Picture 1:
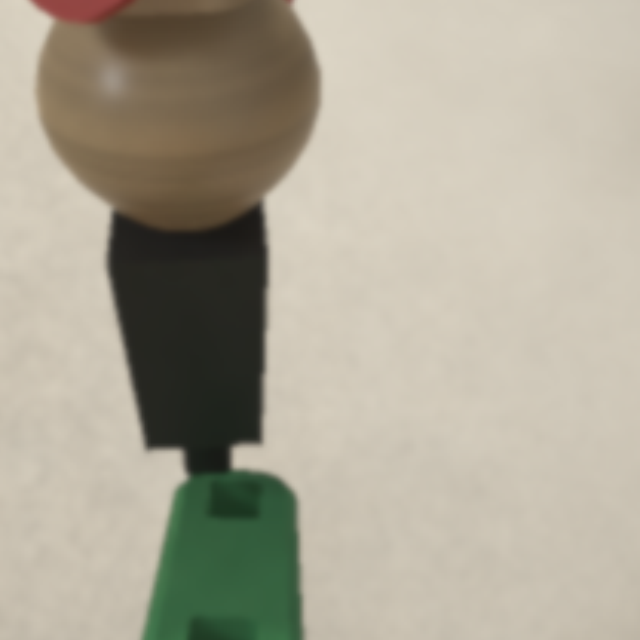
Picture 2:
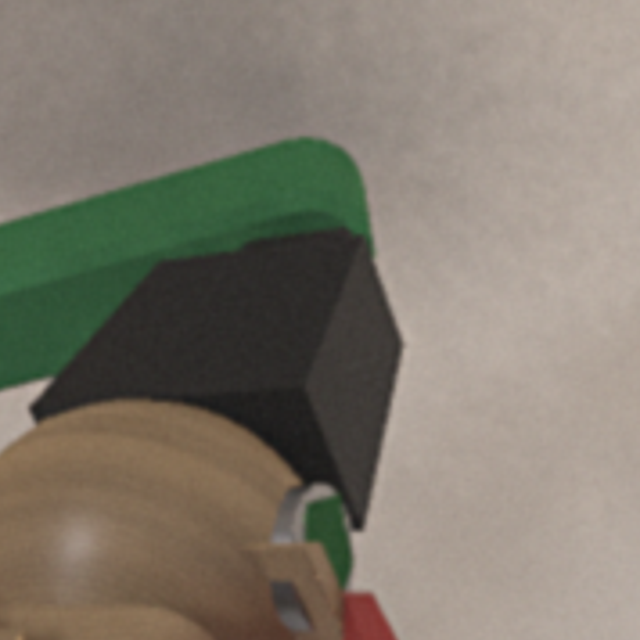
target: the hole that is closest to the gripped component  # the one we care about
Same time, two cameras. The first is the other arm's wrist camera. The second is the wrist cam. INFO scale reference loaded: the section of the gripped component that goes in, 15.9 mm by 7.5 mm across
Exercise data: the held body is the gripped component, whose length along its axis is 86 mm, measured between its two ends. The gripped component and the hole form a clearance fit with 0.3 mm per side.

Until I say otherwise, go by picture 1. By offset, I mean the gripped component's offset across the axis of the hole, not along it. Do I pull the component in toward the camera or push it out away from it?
Pull it in toward the camera, 7.6 mm.
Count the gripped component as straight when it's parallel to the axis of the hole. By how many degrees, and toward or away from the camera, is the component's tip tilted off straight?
20 degrees, away from the camera.
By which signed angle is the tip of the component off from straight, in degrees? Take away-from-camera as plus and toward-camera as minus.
+20°
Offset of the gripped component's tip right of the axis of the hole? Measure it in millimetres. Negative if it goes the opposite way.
-4.3
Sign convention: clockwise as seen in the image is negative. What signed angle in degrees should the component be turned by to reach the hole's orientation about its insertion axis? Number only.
-3
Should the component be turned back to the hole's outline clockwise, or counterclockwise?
clockwise
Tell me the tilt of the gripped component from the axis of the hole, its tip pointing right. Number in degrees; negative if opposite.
5
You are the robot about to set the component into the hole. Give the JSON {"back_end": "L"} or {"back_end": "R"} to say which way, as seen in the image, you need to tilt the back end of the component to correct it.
{"back_end": "R"}
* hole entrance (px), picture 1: (234, 498)
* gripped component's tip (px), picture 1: (208, 444)
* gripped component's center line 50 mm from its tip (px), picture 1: (183, 141)
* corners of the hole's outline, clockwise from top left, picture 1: (210, 479), (261, 481), (260, 519), (204, 517)
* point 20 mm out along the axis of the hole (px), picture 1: (238, 371)
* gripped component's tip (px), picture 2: (304, 255)
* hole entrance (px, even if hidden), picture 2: (259, 271)
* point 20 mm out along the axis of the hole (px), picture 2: (263, 361)
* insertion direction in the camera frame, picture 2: [0.00, -0.62, 0.78]
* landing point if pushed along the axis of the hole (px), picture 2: (302, 230)
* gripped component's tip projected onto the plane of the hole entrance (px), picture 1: (207, 480)
